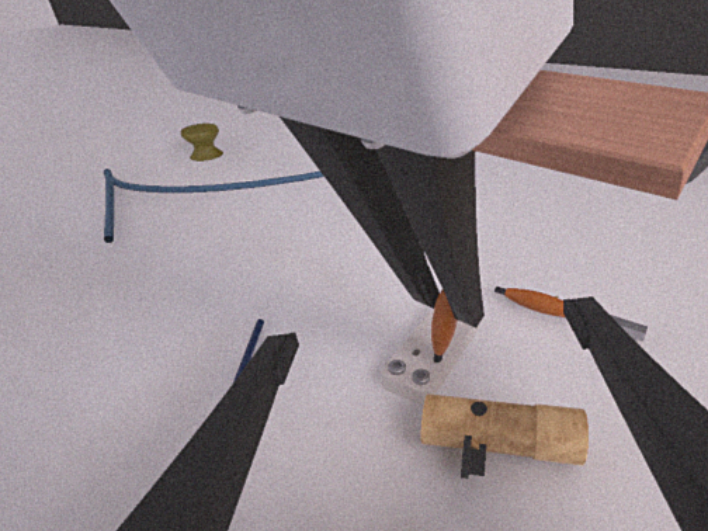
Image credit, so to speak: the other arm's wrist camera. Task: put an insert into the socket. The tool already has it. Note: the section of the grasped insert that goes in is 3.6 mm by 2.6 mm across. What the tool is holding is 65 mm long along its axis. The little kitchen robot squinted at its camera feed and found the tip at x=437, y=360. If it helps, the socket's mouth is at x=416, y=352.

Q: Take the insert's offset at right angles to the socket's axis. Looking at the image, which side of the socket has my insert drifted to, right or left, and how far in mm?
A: Right, 7.9 mm
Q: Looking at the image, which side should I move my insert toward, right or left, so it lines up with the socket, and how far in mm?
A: Left, 7.9 mm
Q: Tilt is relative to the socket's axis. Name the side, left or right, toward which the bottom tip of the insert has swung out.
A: left
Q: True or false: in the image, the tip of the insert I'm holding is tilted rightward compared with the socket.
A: False
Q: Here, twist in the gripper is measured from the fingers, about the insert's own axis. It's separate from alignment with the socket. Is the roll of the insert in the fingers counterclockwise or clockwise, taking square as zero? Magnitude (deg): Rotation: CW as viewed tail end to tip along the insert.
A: Unclear from this view: probably between 53° clockwise and 4° clockwise. I'd look again from closer, or from another side.
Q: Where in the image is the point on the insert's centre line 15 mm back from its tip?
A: x=442, y=332
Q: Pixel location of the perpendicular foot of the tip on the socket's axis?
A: x=416, y=351
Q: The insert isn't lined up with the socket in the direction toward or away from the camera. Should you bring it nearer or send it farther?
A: Farther
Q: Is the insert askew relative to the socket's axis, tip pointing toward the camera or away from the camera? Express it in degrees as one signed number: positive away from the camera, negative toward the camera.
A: +5
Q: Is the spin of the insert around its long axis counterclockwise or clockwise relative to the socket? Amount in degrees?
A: Hard to tell from this view: somewhere between 52° clockwise and 3° clockwise. I'd look again from closer, or from another side.
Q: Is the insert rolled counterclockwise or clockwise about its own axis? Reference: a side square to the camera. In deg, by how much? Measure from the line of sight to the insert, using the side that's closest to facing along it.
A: Unclear from this view: probably between 18° counterclockwise and 68° counterclockwise. A closer look or another angle would help.
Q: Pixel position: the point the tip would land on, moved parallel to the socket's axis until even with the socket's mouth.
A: x=437, y=361
